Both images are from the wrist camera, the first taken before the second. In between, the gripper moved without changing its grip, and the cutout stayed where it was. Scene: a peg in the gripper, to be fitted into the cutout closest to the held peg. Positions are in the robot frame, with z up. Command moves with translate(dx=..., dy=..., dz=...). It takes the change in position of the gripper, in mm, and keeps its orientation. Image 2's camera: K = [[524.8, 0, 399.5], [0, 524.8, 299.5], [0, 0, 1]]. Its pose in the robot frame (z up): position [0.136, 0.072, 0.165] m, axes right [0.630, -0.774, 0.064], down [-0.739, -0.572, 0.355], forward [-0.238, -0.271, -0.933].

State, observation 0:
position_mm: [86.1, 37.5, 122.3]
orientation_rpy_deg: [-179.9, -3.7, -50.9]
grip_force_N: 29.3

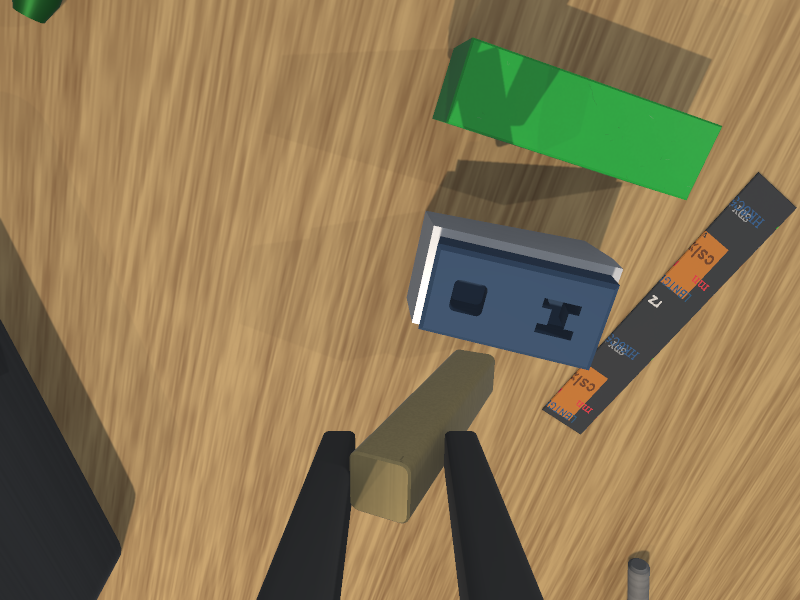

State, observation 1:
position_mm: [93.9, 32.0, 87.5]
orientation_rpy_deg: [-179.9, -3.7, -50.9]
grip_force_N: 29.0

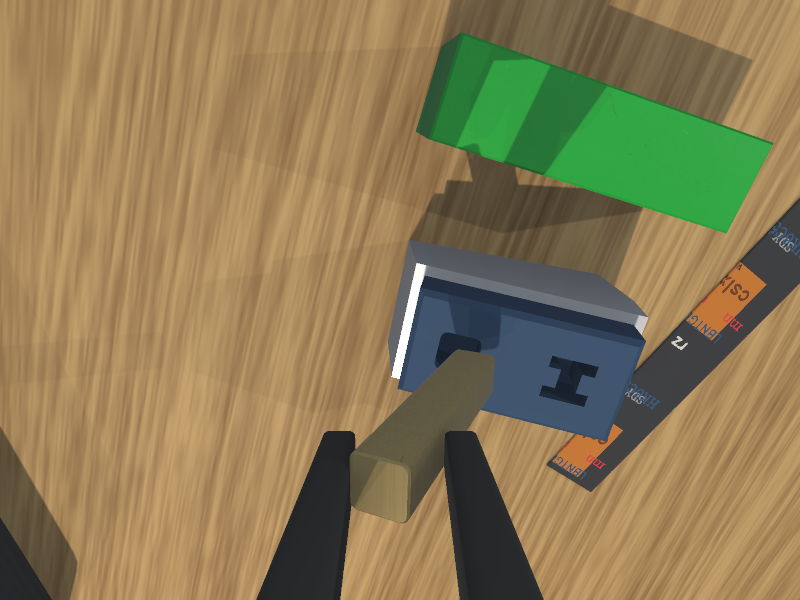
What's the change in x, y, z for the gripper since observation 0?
[7.8, -5.5, -34.8]
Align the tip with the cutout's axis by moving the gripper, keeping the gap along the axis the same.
translate(dx=-2.7, dy=3.0, dz=-0.8)
